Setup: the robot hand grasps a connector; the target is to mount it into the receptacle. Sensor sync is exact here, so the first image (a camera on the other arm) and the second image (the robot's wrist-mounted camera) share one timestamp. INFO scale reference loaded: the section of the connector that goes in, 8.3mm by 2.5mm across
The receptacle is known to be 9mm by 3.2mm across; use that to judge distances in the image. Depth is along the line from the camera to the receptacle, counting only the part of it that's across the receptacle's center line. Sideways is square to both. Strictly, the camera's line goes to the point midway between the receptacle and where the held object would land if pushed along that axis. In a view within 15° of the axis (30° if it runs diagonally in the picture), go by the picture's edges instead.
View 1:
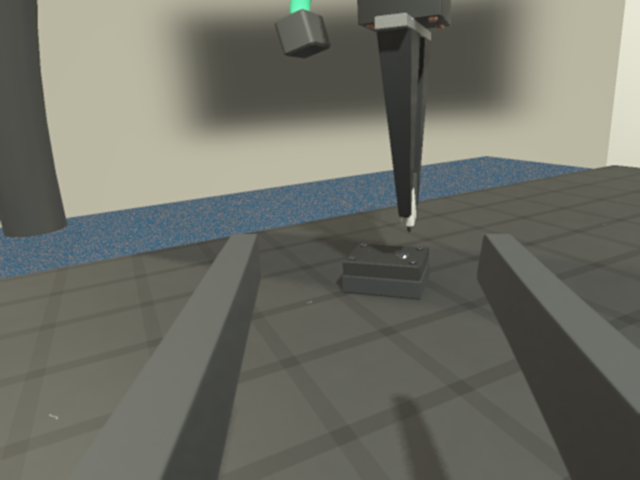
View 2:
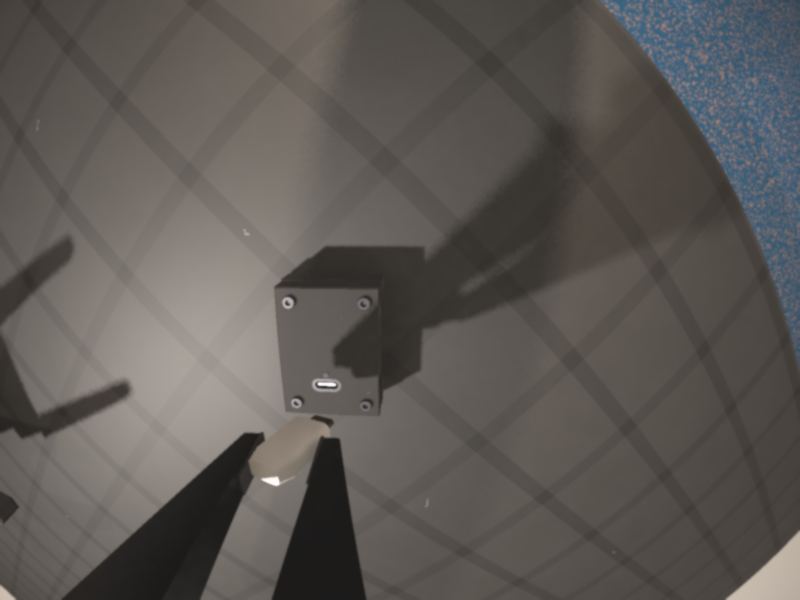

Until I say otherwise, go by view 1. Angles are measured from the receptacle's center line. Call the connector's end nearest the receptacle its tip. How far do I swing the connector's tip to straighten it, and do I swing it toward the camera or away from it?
21°, toward the camera

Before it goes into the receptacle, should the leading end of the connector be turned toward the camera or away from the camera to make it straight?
toward

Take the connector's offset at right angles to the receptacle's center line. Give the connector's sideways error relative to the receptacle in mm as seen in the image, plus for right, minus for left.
+4.0 mm

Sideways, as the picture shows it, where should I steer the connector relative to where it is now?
Further left

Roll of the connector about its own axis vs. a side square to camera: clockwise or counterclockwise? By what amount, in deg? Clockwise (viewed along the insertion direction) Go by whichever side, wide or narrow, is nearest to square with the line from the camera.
Can't tell exactly from this view: somewhere between 37° clockwise and 0°. I'd look again from closer, or from another side.

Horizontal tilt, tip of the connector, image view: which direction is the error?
Right

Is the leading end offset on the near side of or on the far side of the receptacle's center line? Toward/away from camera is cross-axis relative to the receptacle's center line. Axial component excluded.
far side

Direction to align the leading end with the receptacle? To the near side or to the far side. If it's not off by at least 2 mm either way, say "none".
none
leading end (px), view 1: (409, 228)
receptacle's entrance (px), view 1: (404, 255)
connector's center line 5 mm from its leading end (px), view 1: (409, 222)
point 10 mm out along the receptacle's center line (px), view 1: (404, 241)
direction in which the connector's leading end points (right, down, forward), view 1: [0.19, 0.78, 0.60]
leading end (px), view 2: (324, 419)
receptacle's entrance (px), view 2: (326, 385)
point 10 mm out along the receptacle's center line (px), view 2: (321, 397)
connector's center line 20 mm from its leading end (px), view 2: (290, 449)
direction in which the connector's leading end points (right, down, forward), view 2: [0.37, -0.23, 0.90]
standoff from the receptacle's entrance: 18.8 mm
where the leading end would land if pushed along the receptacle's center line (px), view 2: (332, 393)
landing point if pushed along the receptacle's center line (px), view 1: (410, 255)
